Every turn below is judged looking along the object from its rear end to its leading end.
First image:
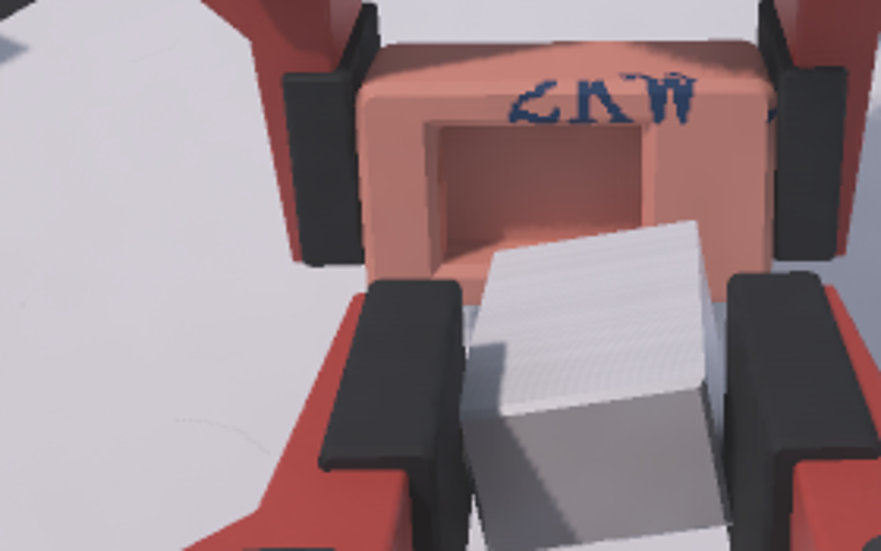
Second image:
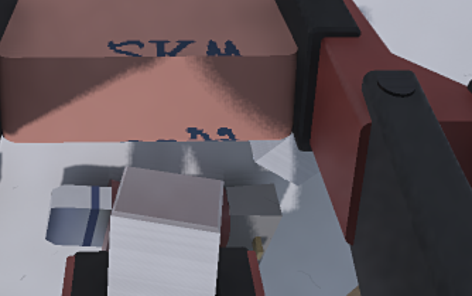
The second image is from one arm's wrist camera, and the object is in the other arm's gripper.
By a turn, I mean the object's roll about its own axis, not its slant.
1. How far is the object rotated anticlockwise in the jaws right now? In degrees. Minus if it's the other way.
10
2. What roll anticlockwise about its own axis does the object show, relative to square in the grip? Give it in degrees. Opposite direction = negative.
10
